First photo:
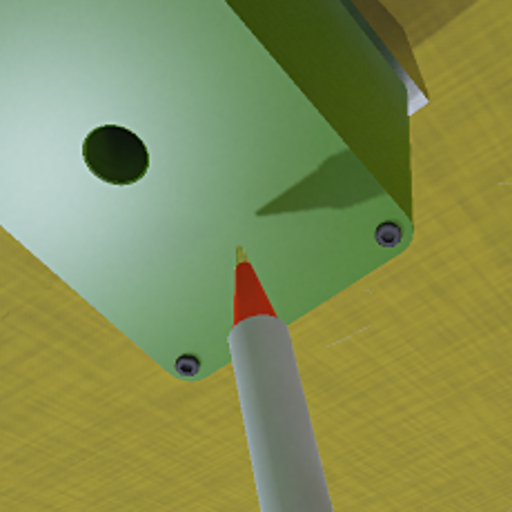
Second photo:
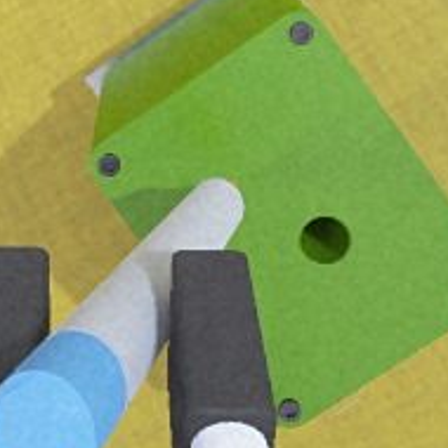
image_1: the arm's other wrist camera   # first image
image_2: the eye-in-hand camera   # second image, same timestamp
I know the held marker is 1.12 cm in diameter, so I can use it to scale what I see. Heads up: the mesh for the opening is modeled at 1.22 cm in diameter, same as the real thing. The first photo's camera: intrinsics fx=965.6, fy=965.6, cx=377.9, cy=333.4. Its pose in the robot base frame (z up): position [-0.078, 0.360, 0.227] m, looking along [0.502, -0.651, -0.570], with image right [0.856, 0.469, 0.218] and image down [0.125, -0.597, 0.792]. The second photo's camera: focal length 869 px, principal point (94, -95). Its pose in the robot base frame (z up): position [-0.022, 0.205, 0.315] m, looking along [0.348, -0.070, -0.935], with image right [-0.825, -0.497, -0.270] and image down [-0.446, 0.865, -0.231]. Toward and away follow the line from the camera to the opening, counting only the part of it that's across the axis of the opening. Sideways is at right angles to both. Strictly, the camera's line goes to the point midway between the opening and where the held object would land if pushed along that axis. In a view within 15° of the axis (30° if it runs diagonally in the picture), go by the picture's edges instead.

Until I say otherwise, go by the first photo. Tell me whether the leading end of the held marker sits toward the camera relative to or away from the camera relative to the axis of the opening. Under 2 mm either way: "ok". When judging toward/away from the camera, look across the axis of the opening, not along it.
away
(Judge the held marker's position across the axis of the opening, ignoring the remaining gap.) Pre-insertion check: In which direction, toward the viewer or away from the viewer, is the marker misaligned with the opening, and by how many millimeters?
Away from the viewer, 5.4 mm
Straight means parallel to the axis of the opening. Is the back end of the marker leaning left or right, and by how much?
Right, 18°
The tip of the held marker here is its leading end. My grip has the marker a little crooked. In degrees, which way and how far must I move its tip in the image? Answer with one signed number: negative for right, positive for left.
-18°
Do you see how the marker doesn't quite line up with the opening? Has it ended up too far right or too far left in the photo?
It's ended up too far right.
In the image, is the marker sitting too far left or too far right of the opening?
Right
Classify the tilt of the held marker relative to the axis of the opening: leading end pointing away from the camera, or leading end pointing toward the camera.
toward
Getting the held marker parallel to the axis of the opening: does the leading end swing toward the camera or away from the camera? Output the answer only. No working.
away
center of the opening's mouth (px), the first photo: (115, 155)
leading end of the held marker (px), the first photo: (239, 247)
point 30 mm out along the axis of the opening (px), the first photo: (76, 233)
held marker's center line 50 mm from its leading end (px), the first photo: (282, 445)
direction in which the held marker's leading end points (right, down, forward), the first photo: [-0.24, -0.72, 0.65]
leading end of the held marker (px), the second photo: (233, 184)
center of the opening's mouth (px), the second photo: (325, 241)
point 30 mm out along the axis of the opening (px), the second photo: (355, 306)
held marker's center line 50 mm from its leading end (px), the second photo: (195, 233)
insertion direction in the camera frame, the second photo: [0.05, -0.08, 1.00]
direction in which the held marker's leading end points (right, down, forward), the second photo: [0.29, 0.12, 0.95]
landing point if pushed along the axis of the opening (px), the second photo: (230, 172)
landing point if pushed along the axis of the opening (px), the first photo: (243, 228)
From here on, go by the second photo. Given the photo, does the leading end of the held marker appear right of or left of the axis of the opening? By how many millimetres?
left, 15.9 mm
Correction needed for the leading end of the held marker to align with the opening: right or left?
right
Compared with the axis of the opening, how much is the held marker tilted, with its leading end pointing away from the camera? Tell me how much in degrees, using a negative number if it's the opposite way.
16
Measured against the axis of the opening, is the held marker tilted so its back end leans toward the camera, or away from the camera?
toward
